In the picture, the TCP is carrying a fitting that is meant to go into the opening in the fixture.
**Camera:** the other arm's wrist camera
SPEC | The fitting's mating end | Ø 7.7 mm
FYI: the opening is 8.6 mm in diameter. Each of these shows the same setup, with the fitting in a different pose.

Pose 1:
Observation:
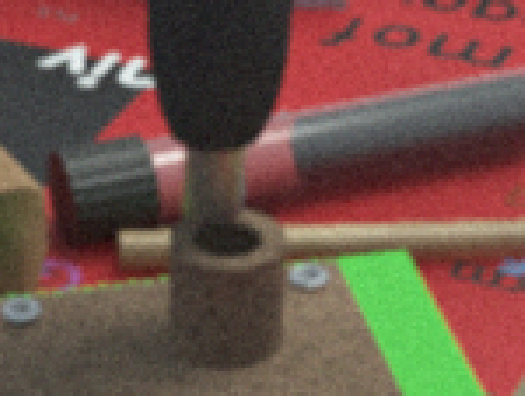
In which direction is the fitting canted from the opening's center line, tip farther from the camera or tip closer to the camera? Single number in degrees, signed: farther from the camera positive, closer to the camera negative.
-1
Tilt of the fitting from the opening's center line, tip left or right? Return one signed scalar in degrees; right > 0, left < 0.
-1
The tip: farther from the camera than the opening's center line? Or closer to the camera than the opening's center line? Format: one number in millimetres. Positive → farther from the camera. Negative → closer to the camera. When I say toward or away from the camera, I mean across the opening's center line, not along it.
3.9
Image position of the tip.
[213, 210]
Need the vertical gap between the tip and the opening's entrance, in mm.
1.7 mm

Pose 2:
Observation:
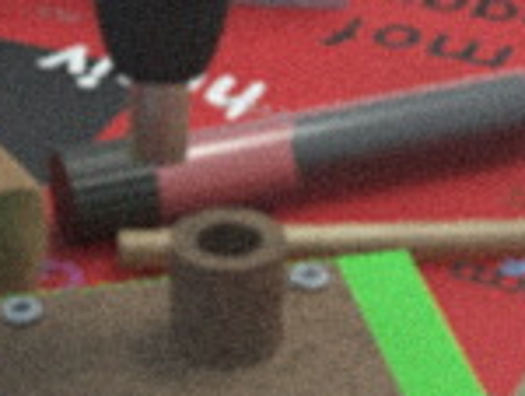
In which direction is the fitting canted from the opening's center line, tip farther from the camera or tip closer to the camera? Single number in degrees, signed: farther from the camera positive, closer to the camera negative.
-6
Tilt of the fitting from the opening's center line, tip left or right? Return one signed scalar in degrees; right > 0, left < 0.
-2
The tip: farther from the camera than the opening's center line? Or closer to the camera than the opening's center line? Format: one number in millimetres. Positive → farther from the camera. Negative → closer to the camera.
3.7
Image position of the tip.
[157, 155]
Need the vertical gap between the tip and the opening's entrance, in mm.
9.3 mm

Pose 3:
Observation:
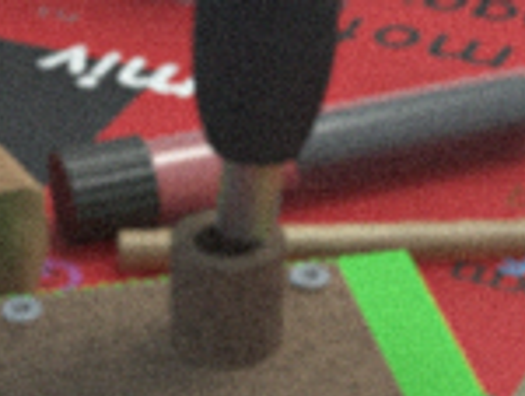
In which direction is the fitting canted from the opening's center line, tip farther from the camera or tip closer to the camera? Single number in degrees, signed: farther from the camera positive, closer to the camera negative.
-2
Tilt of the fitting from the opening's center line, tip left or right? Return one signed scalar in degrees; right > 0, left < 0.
-4
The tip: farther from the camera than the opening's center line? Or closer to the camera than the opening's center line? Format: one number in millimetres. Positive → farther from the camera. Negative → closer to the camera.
0.1
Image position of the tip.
[245, 226]
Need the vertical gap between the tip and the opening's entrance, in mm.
1.6 mm

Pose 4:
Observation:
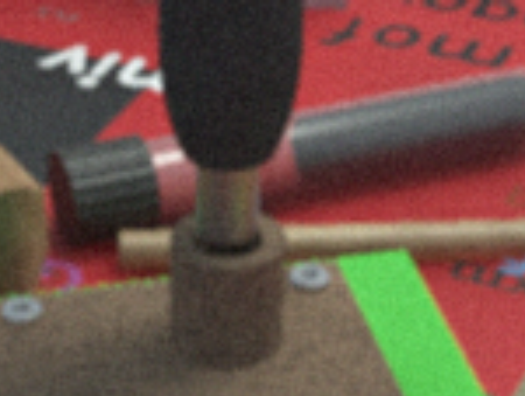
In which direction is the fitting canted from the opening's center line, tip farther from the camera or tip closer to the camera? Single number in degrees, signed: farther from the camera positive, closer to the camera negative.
0
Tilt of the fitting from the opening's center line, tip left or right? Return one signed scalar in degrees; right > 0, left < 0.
0
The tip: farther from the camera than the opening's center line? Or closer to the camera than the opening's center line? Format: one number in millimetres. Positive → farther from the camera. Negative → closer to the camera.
-0.4
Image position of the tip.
[227, 229]
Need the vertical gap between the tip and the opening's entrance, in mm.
1.5 mm

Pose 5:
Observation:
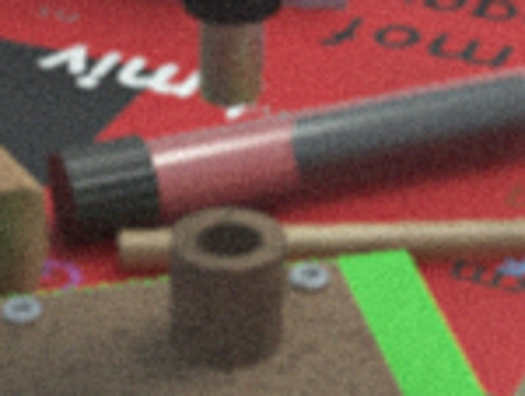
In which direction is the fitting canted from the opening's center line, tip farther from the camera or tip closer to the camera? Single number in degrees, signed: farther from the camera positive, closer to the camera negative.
0
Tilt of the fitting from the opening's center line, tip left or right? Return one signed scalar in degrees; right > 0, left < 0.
0
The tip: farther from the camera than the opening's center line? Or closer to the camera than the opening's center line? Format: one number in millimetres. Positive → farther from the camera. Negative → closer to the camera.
0.0
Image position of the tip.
[230, 93]
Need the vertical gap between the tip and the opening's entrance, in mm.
19.0 mm

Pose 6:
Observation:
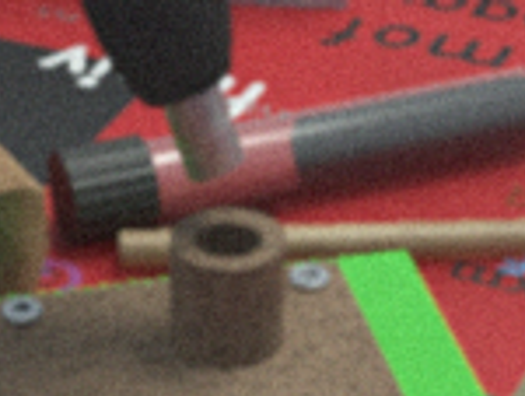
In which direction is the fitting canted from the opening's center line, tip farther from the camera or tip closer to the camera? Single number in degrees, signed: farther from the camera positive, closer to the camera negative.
-8
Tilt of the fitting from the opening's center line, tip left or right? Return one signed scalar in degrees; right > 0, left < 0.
20
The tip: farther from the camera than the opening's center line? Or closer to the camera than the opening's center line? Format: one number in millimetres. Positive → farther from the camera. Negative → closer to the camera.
3.9
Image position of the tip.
[216, 168]
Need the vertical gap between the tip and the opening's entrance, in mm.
7.5 mm

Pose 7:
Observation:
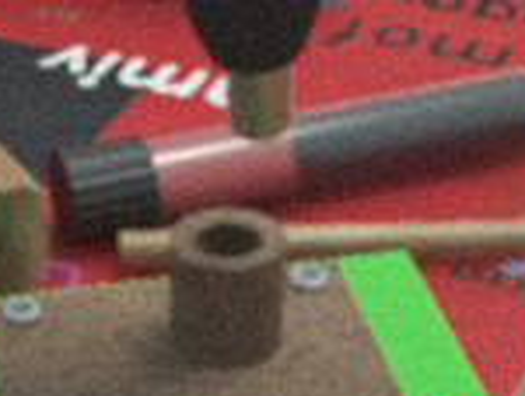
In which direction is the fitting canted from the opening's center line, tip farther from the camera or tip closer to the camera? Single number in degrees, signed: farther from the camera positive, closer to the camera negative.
11
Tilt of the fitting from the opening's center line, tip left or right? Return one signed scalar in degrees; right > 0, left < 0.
5
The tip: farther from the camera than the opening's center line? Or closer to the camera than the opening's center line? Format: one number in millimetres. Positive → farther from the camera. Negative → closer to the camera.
-3.9
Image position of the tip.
[261, 122]
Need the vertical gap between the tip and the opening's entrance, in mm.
17.4 mm

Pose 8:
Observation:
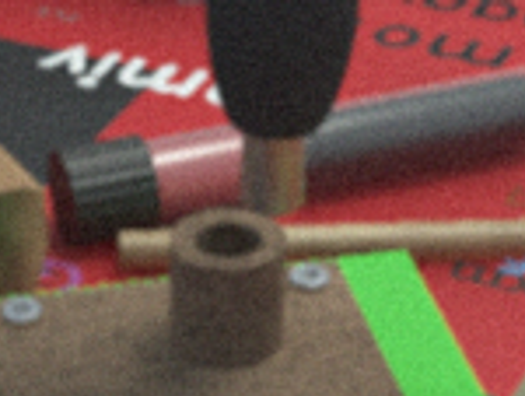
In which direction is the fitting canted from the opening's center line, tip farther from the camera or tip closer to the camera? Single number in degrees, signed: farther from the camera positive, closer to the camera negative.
1
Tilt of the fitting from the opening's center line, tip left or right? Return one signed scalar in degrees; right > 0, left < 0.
-1
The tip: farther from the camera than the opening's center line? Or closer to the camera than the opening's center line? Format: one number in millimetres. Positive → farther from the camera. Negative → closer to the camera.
-7.7
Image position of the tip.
[270, 201]
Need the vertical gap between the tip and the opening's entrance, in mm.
9.5 mm
